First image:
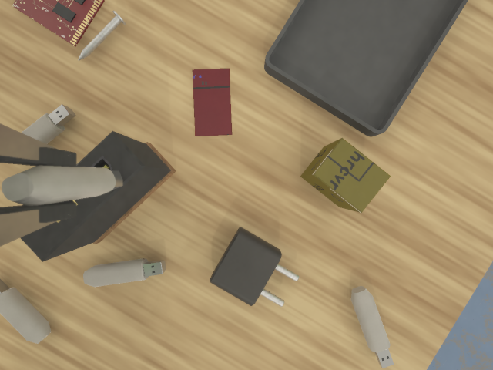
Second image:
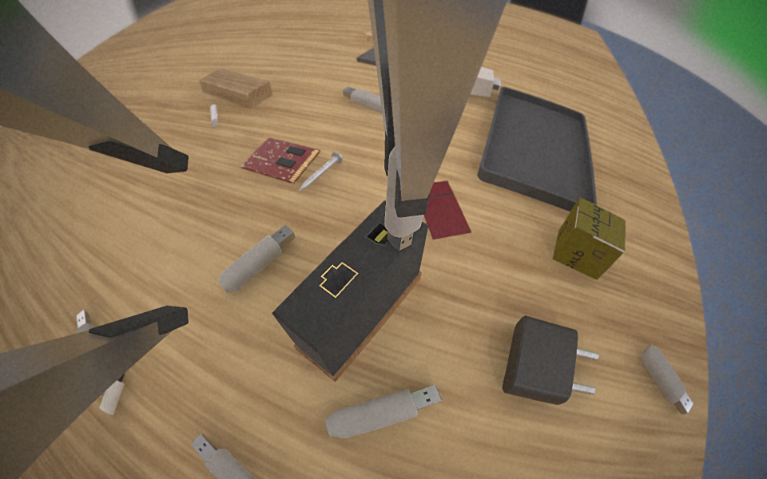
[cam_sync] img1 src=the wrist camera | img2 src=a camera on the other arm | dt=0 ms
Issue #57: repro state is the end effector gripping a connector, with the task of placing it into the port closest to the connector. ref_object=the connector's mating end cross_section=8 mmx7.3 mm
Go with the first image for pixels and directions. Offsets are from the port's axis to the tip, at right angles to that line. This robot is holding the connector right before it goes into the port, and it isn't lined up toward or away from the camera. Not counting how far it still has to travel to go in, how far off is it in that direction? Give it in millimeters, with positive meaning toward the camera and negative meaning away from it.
+7 mm
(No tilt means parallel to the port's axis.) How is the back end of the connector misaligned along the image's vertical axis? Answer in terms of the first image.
Tilted down
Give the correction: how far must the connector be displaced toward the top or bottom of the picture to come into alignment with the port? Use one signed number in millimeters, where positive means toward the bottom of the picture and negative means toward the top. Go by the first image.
-5 mm
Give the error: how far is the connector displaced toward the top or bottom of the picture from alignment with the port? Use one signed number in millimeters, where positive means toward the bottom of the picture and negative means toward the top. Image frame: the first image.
+5 mm
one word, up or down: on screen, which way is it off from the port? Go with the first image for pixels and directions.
down
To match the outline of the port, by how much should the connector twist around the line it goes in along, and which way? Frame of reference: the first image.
Anticlockwise, 21°.
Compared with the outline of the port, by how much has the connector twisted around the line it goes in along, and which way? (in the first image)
Clockwise, 21°.
